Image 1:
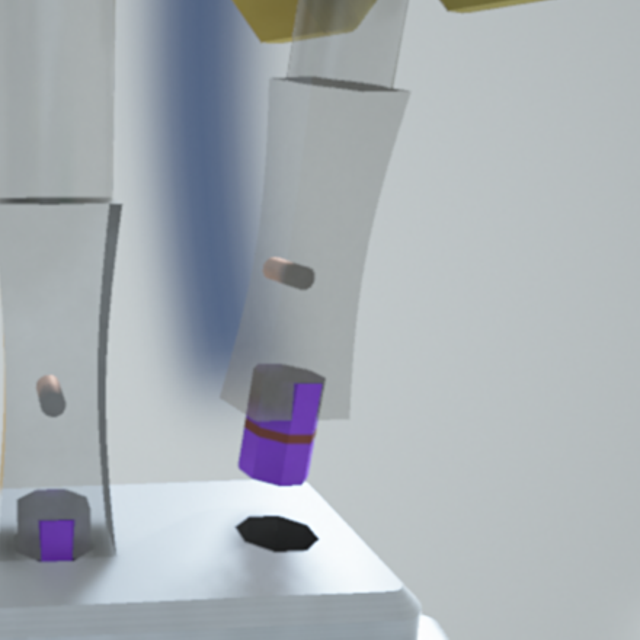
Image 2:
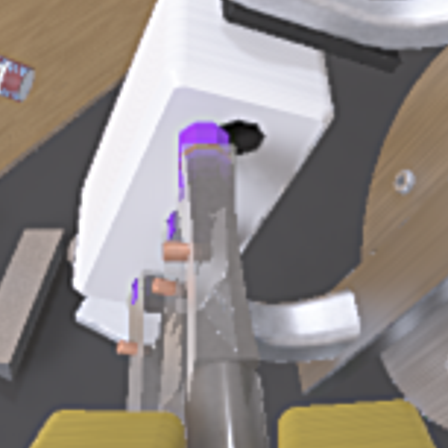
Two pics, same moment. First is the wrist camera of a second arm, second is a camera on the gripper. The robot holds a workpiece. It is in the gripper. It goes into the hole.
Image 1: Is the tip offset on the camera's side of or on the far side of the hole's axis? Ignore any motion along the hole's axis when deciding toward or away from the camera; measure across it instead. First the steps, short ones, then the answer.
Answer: Image 1: tip at (272, 473), hole at (276, 532)
Image 2: tip at (202, 139), hole at (238, 137)
Let g be the gap along the axis, d the offset away from image 1's camera, and s the offset to the right in image 1
s ≈ -0.6 mm
In image 1 it looks 4.7 mm out along the axis: 0.89 g + 0.45 d = 4.7
In image 2 it looks 0.0 mm out along the axis: 0.74 g - 0.47 d - 0.47 s = 0.0
Solving: g = 2.8 mm, d = 5.0 mm
Answer: far side

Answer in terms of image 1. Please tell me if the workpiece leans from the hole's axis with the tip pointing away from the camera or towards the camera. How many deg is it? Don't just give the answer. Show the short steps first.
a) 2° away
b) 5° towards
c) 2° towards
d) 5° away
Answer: If it were straight, the workpiece would be seen about 67° from end-on
It's seen about 69° from end-on
Its rear end leans 69 - 67 = 2° away from the camera, so its tip points towards the camera
Answer: c

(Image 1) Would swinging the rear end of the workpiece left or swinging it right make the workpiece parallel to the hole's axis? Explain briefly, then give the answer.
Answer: Tip at (272, 473)
30 mm back along its center line: (335, 104)
If it were straight, that would be at (292, 102)
The difference has a component of 43.1 px right
At about 13.9 px/mm, that's 43.1 / 13.9 = 3.1 mm
Its rear end leans asin(3.1 / 30) = 6° that way, so its tip points left
Answer: left
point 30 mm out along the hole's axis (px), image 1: (299, 139)
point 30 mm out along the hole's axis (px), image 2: (250, 373)
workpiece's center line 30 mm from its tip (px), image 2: (220, 371)
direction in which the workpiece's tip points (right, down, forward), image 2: [-0.11, -0.62, 0.78]
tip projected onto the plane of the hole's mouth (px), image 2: (202, 121)
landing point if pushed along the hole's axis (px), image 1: (270, 504)

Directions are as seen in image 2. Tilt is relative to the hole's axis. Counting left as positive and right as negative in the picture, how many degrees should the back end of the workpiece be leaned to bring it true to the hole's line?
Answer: 2°

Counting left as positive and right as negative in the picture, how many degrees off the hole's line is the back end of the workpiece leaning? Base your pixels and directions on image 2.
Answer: -2°

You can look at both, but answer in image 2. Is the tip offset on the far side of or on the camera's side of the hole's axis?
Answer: camera's side
